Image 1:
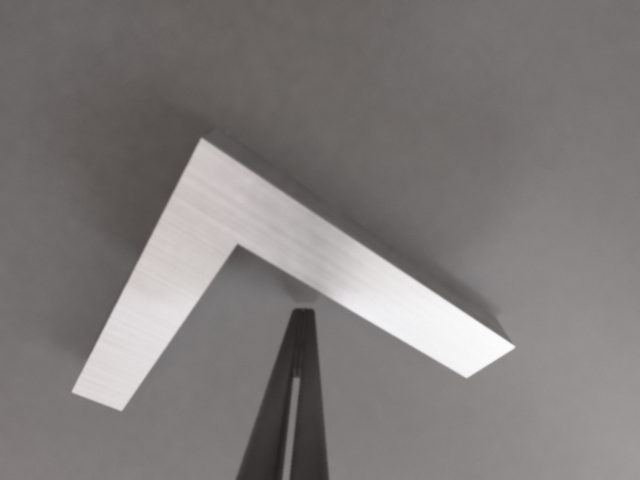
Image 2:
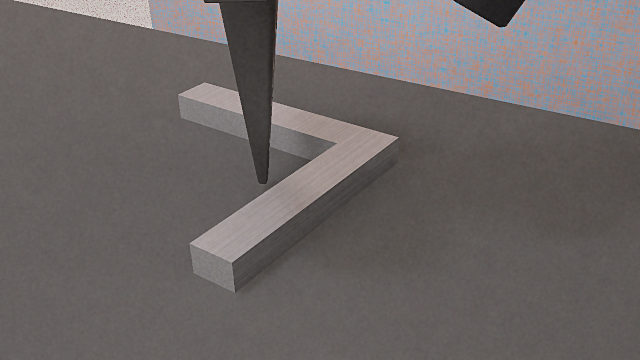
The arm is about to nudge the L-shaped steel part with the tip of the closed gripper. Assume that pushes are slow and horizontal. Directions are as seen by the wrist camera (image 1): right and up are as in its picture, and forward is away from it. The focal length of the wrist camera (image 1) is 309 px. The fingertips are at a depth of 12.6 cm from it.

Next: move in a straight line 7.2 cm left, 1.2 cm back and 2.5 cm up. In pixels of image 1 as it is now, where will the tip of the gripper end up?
(108, 251)

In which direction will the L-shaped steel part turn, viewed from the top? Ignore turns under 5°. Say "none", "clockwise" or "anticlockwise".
none

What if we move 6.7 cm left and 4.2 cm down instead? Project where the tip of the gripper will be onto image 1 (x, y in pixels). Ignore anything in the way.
(138, 414)
